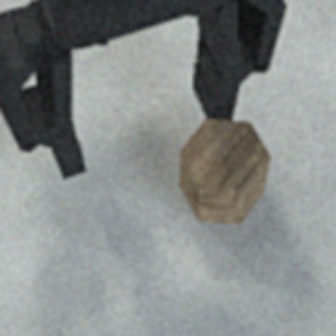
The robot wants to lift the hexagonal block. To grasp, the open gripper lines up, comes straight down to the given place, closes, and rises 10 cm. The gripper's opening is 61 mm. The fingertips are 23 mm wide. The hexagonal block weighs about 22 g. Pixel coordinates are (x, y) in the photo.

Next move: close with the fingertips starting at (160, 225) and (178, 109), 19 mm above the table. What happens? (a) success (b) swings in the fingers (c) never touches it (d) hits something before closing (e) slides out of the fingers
e
